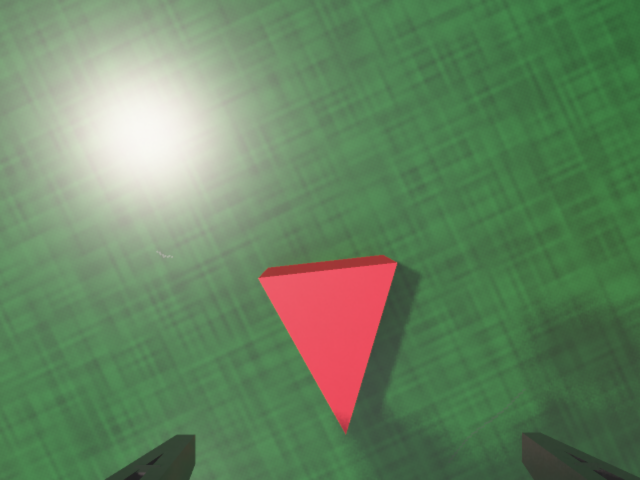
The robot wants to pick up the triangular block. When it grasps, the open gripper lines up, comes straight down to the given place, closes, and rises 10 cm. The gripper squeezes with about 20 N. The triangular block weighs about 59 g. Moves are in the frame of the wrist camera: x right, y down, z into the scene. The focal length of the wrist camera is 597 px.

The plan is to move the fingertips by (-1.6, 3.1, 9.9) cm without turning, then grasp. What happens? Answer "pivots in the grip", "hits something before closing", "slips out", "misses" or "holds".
misses
